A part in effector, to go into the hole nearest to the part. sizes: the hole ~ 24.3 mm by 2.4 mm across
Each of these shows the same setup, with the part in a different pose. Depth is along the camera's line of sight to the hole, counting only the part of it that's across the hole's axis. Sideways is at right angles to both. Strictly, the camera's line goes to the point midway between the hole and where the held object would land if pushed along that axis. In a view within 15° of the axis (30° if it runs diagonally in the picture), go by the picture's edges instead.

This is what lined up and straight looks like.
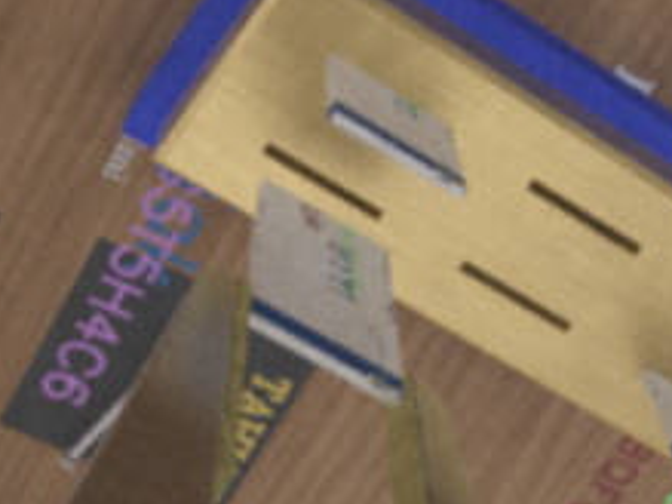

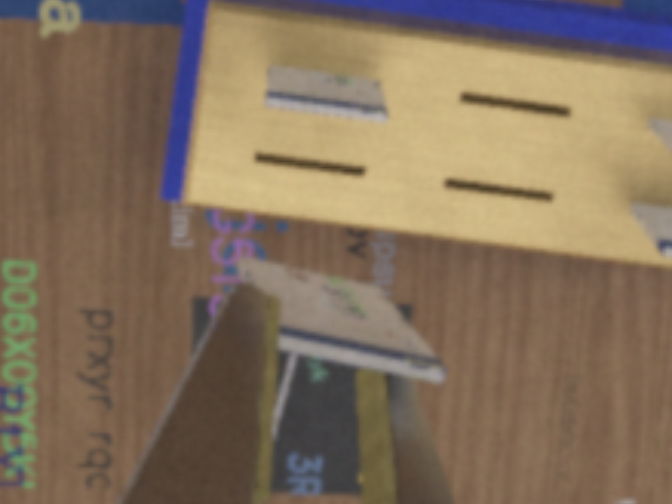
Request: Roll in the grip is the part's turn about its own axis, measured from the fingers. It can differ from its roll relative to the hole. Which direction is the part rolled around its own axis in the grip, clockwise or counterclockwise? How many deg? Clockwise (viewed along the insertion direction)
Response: Counterclockwise, 15.7°

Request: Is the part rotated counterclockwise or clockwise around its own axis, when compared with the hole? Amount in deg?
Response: Clockwise, 9.2°

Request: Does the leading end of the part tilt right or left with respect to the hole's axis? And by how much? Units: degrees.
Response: Left, 12.3°

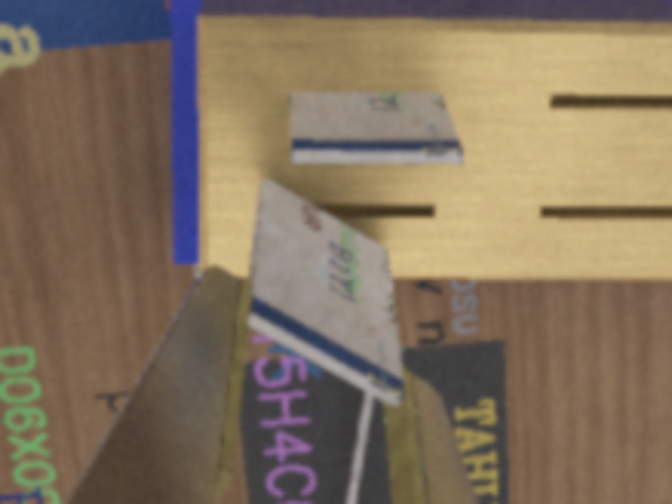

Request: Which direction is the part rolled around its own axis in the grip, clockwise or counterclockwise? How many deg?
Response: 0.0°

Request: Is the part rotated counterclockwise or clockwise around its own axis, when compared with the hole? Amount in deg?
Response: Clockwise, 32.4°

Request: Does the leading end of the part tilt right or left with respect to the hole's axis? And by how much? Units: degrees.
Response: Right, 2.4°

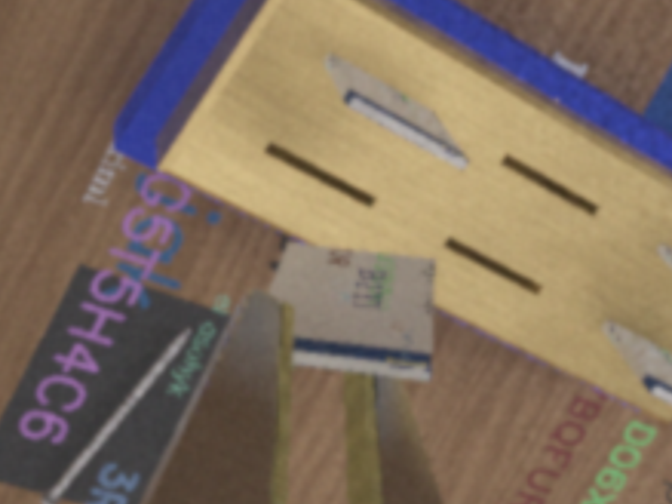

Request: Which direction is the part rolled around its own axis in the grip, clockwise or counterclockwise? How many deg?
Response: Counterclockwise, 31.2°

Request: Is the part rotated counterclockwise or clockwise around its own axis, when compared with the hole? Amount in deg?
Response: Counterclockwise, 30.4°

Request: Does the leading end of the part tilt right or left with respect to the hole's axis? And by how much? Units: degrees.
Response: Right, 14.7°
